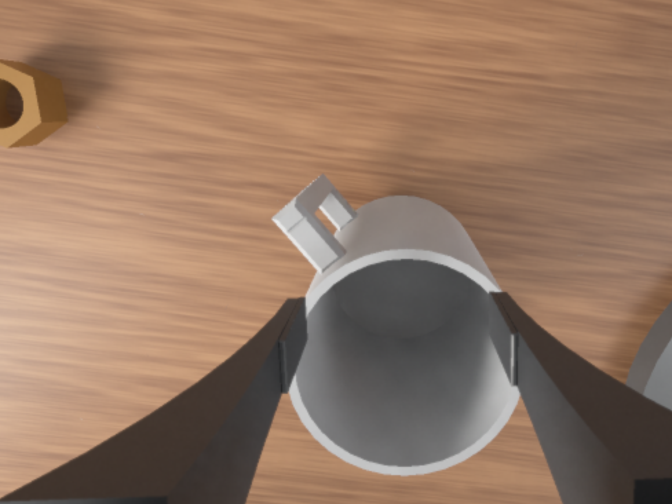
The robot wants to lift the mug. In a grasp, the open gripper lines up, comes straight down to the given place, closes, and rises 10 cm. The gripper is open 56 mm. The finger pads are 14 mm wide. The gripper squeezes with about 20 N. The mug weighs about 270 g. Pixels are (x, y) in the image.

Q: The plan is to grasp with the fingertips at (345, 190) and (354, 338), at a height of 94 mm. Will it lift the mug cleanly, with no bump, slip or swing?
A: Yes.
